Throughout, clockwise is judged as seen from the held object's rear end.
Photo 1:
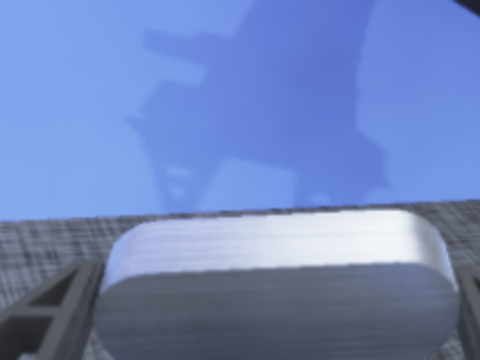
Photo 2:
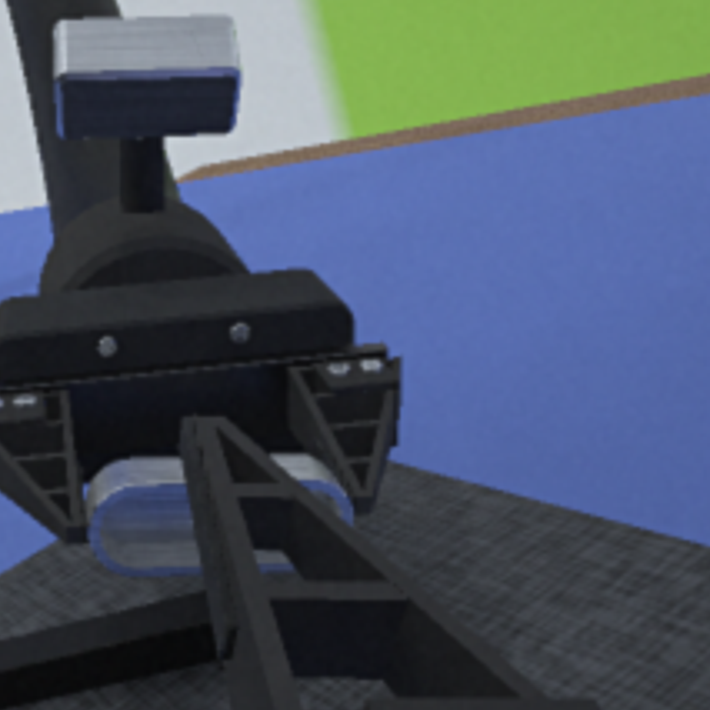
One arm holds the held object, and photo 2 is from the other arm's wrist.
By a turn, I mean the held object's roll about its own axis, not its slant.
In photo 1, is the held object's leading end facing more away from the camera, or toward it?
away
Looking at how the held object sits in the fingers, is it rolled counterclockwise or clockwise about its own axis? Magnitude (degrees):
counterclockwise, 4.7°
